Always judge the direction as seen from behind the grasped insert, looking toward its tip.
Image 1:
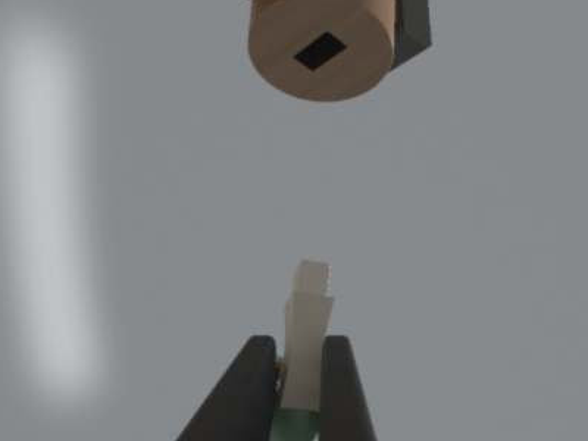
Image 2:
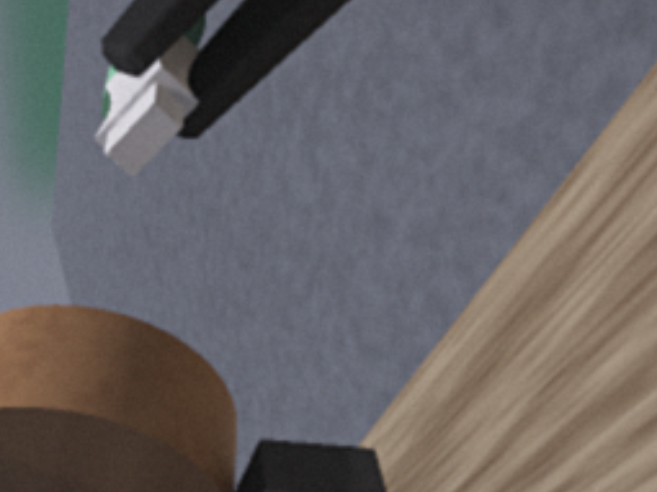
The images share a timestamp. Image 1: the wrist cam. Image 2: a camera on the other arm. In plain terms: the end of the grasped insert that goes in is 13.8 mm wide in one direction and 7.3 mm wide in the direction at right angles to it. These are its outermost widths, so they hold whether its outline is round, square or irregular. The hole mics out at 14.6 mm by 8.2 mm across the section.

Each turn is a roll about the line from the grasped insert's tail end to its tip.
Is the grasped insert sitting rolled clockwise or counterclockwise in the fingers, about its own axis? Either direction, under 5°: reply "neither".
clockwise
